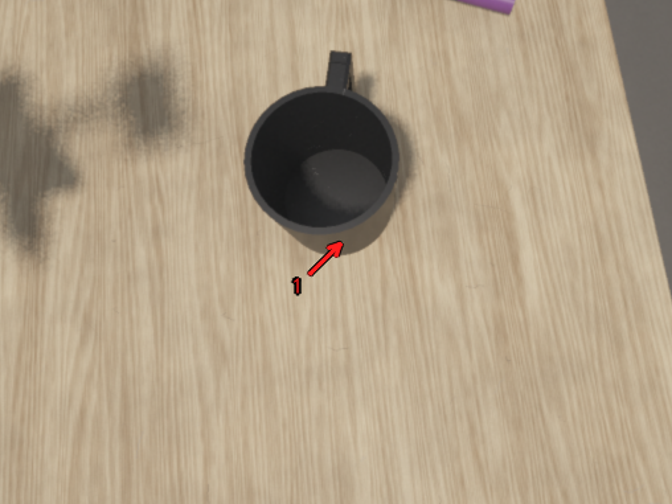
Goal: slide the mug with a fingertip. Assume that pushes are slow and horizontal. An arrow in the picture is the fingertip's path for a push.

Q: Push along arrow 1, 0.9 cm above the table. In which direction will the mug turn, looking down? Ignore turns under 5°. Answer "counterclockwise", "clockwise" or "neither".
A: counterclockwise
